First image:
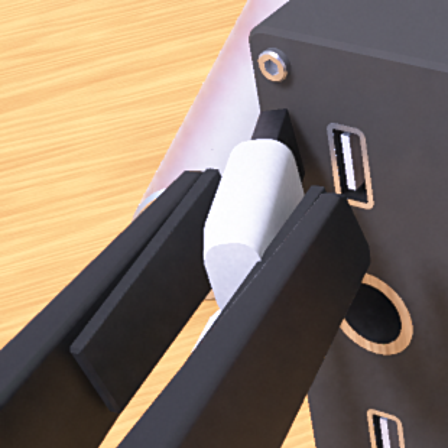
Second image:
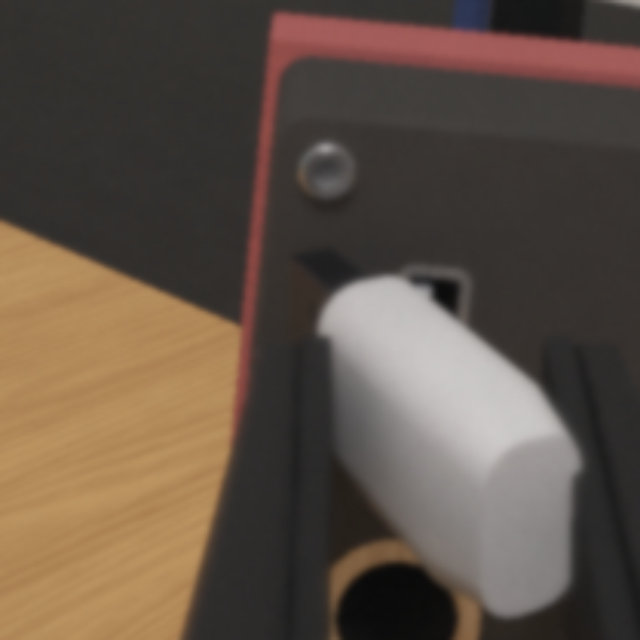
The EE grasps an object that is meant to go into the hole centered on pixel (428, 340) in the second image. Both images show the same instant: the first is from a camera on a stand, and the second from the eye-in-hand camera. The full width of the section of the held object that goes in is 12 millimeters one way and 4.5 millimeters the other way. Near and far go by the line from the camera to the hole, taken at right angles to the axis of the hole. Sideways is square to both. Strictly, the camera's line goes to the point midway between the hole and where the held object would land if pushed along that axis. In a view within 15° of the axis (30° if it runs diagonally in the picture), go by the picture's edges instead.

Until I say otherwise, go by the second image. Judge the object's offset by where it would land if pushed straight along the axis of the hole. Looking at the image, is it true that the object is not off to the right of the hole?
Yes
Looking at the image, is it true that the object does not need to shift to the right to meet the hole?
No
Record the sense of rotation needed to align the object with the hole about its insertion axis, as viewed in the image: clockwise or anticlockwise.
clockwise
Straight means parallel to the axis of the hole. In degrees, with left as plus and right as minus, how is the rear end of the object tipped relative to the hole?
-24.5°
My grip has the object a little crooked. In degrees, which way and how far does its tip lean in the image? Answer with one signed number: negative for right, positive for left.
24.5°
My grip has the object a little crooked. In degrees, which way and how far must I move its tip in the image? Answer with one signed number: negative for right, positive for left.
-24.5°
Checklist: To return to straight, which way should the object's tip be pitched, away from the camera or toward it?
The tip should be pitched 4.7° away from the camera.
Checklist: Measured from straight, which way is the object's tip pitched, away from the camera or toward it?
The tip is pitched 4.7° toward the camera.
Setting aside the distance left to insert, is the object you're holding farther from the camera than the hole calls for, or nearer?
Nearer
